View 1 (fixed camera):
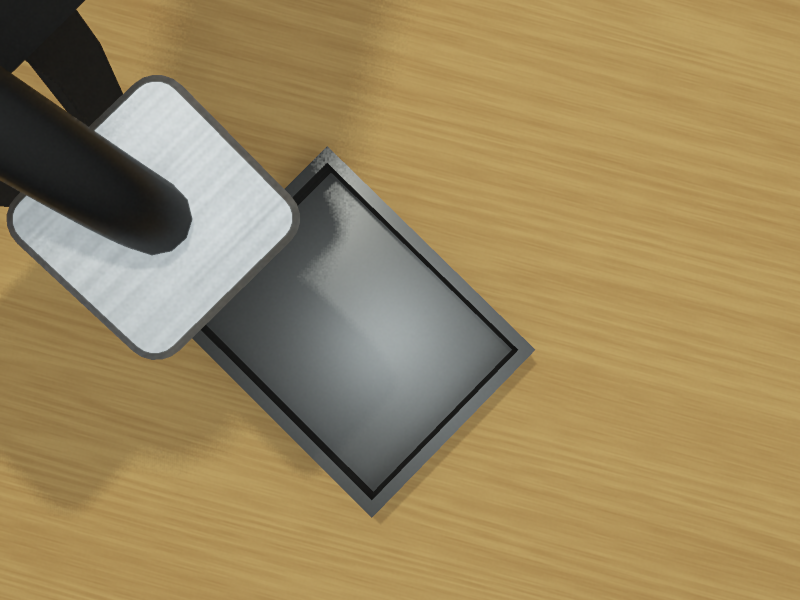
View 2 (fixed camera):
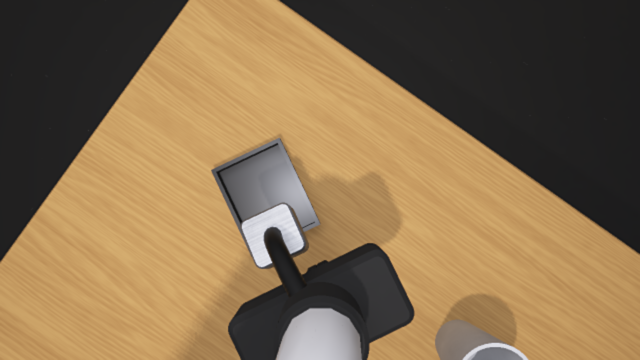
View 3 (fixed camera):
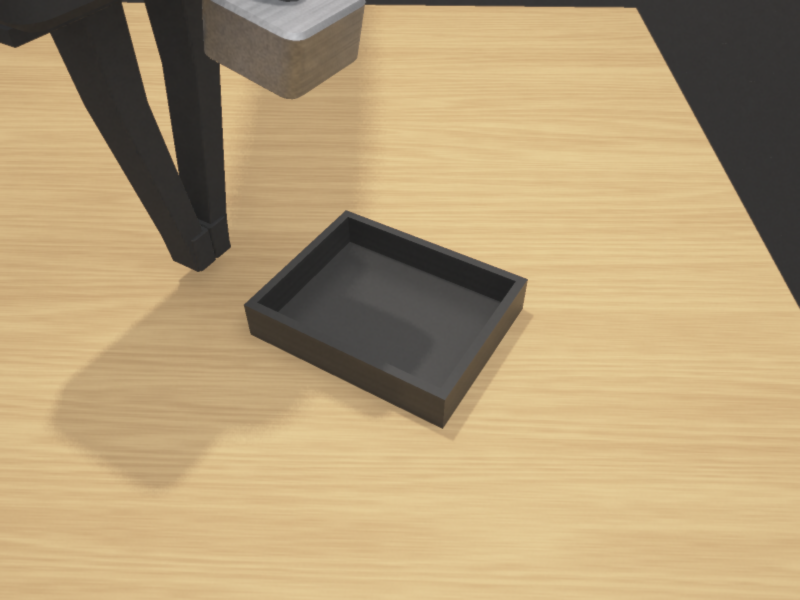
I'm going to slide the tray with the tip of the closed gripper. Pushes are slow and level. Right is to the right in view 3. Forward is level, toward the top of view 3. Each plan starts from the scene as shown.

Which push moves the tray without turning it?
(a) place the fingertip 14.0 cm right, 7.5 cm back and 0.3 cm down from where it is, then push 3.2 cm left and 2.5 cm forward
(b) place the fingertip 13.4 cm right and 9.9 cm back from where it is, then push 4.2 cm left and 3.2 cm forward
(a)

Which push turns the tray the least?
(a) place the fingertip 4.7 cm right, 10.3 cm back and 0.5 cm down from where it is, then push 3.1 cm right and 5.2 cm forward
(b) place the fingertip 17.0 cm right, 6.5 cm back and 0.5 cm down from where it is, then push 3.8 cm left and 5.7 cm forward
(a)

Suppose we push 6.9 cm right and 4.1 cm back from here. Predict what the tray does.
It slides, and turns counterclockwise by about 10° (seen from above).

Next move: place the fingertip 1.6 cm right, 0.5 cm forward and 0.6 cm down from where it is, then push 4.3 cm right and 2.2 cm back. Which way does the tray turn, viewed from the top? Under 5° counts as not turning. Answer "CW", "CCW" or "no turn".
no turn

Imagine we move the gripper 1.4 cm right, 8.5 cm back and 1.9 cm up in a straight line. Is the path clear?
Yes

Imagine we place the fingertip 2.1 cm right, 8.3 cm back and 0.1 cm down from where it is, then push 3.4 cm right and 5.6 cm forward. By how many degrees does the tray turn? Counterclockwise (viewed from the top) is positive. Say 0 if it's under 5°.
-26

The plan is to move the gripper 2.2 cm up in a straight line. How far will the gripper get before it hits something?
All the way

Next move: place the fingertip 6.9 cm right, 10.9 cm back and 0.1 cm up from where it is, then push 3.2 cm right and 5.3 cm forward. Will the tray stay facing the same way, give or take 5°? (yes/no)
no

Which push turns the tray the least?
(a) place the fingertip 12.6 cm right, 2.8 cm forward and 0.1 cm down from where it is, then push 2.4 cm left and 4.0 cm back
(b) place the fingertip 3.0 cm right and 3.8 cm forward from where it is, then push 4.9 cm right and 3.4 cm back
(a)

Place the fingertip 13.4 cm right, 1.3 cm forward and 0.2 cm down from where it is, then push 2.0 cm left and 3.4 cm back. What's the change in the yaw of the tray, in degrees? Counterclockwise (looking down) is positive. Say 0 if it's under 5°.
-8

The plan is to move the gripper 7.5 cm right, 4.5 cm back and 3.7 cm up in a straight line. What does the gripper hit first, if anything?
Nothing

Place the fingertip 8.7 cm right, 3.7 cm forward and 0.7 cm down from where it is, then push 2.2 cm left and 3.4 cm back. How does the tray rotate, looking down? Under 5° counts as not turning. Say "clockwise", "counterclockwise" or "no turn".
counterclockwise

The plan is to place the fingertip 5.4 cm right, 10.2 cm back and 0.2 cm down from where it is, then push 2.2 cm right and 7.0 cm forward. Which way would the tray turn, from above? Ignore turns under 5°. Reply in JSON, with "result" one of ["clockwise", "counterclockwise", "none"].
{"result": "clockwise"}
